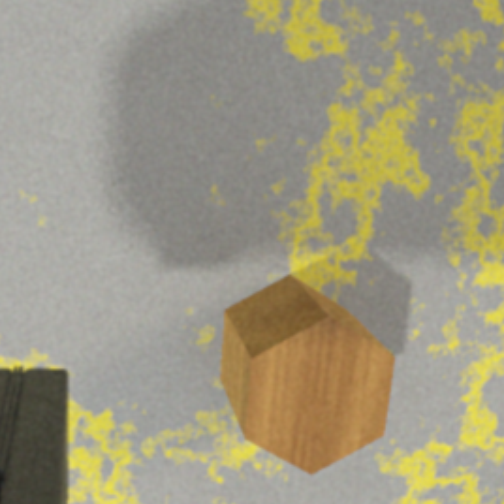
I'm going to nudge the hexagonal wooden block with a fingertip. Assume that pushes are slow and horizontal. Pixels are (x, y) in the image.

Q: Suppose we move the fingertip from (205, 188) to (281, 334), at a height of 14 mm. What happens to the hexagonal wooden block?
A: It slides along with almost no turn.
